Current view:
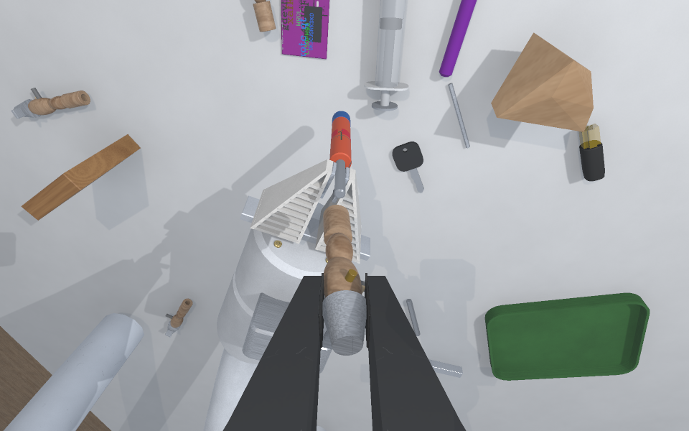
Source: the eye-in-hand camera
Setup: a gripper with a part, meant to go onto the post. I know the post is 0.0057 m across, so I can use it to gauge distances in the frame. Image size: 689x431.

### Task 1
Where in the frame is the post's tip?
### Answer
(339, 194)

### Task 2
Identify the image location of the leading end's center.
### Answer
(336, 215)

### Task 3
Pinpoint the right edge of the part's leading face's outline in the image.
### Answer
(349, 215)

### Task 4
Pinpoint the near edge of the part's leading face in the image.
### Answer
(336, 204)

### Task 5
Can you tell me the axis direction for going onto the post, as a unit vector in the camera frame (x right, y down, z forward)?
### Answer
[0.00, -0.59, 0.81]

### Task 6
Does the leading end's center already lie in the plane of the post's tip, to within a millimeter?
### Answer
no

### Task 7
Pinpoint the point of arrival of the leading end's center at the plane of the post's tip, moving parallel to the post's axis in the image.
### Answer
(336, 192)

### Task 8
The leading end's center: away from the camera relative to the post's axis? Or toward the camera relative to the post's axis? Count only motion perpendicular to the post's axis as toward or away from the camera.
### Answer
toward

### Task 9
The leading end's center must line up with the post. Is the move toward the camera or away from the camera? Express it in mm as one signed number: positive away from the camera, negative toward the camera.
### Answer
1.5

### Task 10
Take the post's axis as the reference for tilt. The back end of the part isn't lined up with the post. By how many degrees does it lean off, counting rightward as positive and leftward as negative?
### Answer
+4°

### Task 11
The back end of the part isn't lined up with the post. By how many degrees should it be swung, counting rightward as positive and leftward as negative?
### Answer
-4°

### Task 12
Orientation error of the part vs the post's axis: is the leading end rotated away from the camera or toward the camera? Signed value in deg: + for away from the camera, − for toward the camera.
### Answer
3

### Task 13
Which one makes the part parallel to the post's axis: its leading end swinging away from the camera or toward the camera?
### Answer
toward
